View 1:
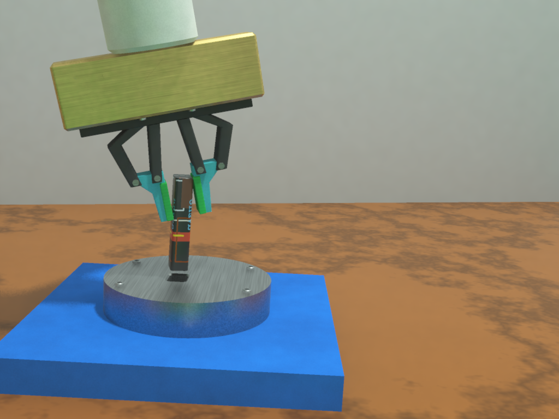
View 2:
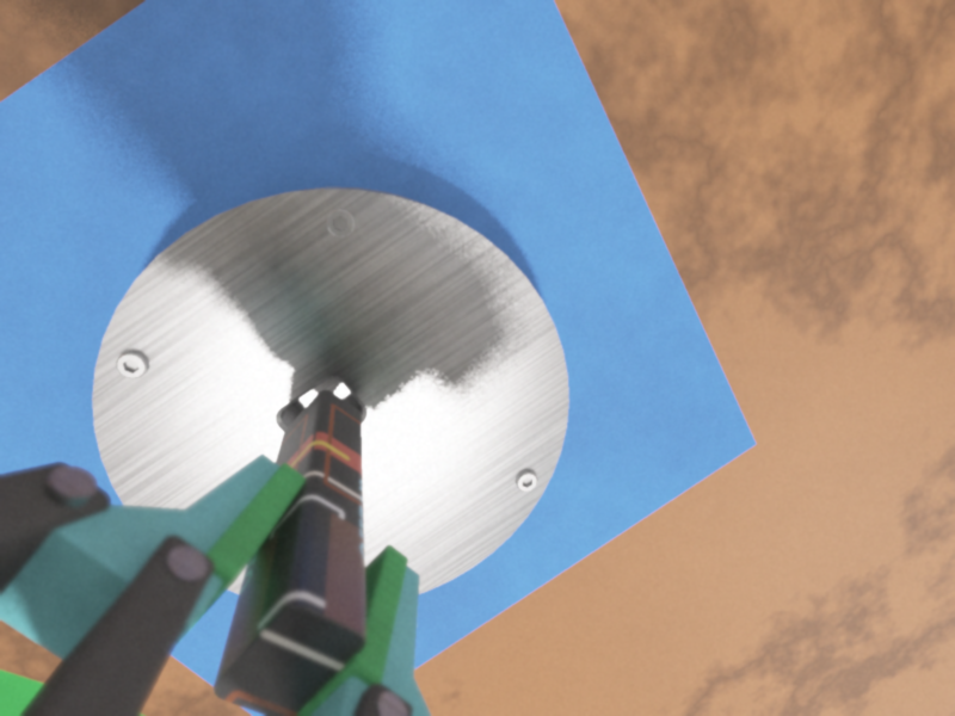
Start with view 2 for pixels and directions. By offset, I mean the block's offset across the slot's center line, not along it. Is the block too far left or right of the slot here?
right
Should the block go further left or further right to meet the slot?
left
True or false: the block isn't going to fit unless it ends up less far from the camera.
False
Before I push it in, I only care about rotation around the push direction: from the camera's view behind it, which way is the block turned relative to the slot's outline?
Counterclockwise
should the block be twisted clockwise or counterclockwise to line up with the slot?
clockwise
